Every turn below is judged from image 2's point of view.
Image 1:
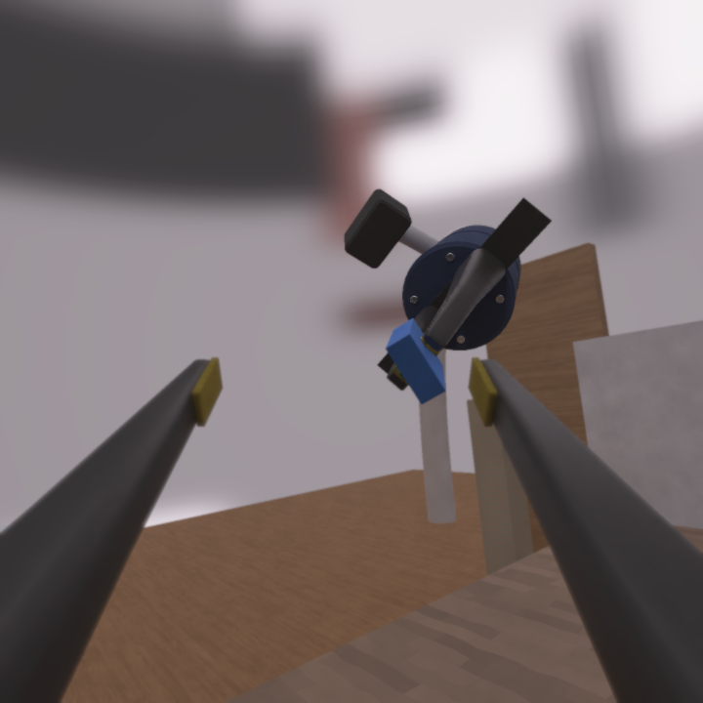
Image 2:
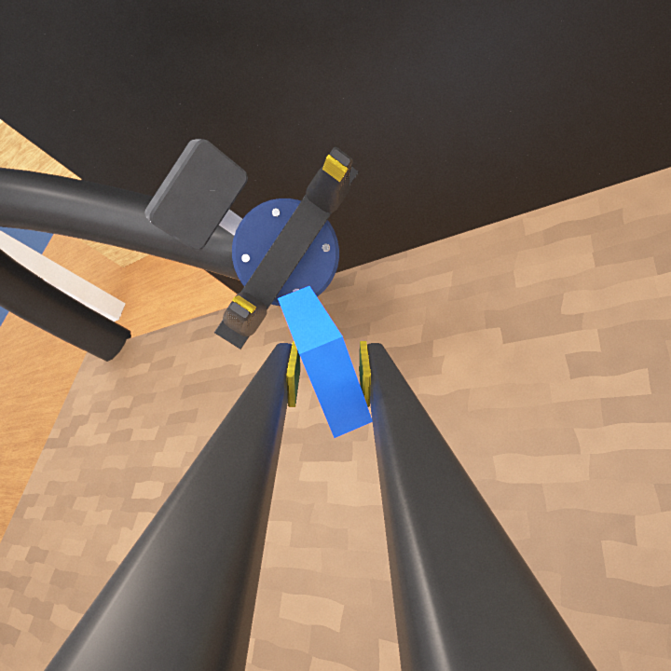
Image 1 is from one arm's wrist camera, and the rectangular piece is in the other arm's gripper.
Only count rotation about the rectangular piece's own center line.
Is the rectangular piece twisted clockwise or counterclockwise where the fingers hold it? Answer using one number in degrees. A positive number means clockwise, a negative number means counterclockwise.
-19
